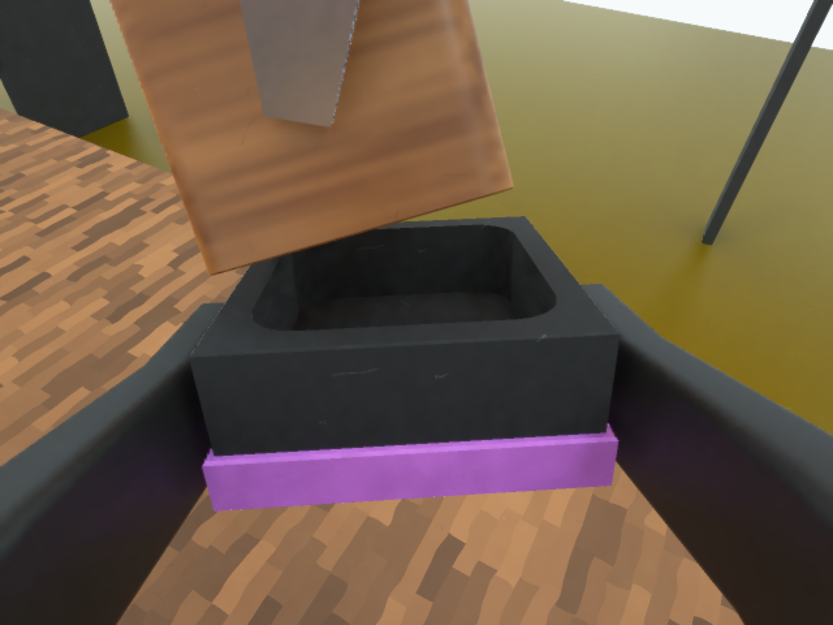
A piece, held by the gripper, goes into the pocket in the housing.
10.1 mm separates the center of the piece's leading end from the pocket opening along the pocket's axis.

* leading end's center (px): (371, 227)
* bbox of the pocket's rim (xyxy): [239, 223, 570, 333]
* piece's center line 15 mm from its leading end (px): (345, 140)
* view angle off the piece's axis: 89°
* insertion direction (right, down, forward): [0.03, 0.90, 0.44]
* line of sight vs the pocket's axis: 69°
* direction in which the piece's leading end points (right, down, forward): [0.27, 0.94, 0.19]
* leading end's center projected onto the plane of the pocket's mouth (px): (375, 281)
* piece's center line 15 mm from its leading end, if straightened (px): (364, 137)

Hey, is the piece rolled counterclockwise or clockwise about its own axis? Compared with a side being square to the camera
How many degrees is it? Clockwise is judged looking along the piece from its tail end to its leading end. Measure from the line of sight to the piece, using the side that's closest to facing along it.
clockwise, 5°

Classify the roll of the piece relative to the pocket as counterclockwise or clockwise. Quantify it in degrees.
0°

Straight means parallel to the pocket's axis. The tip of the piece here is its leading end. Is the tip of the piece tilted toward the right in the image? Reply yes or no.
yes

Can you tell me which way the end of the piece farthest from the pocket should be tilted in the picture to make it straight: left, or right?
Right

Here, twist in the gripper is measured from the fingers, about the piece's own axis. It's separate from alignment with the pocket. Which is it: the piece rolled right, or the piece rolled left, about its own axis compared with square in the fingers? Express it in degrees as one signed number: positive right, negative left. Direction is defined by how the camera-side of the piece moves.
6

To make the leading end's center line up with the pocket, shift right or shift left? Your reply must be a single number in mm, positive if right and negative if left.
5.4

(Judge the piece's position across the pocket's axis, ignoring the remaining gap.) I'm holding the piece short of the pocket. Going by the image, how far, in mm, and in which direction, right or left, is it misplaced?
5.4 mm, left

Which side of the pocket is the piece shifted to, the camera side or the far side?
The camera side, 7.0 mm.

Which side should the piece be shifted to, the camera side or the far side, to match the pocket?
The far side, 7.0 mm.

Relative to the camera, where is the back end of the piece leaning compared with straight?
Away from the camera
